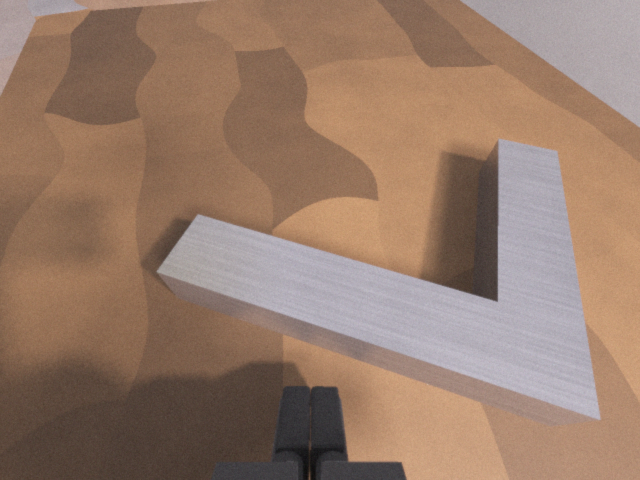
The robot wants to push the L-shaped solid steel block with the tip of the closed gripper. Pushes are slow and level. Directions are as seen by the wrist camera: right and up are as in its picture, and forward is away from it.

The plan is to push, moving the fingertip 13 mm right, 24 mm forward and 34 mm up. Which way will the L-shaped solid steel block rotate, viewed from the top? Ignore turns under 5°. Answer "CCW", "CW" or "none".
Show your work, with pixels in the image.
The push goes from (310, 409) to (344, 294).
In the image, it goes mostly up.
The center of mass is at (429, 275).
The push's line passes left of the center of mass.
Pushing up, left of the center of mass, turns it clockwise.
Answer: CW

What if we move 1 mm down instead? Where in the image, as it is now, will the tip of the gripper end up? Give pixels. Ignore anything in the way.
(310, 413)
